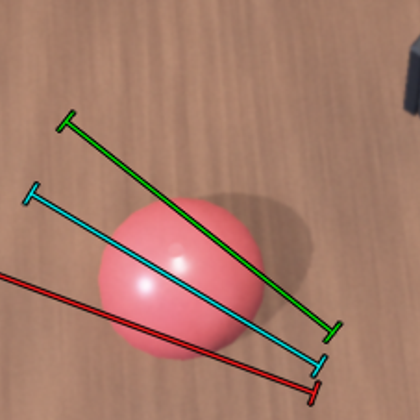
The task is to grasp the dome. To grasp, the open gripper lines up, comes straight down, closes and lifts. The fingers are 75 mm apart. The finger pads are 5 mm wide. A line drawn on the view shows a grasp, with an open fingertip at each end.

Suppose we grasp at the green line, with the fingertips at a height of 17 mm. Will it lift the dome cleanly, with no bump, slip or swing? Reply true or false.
false
